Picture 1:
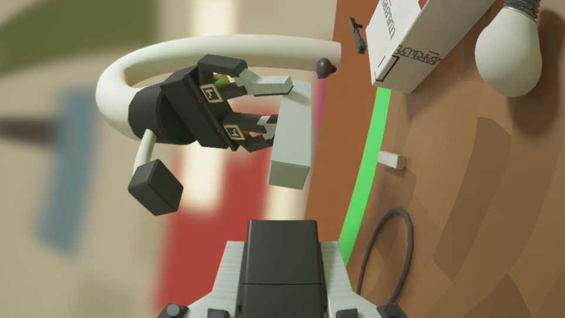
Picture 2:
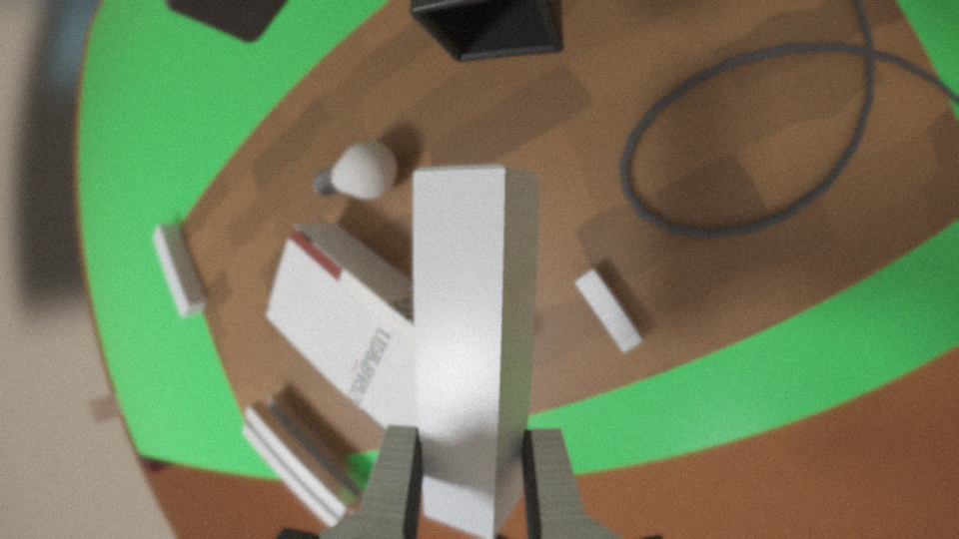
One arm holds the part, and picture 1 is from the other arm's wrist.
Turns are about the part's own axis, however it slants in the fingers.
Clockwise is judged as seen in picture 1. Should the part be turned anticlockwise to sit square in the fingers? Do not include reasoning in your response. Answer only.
Yes
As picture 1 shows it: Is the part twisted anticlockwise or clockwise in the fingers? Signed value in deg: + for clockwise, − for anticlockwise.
27
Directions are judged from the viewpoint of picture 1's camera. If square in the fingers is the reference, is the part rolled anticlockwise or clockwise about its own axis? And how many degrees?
Clockwise, 27°
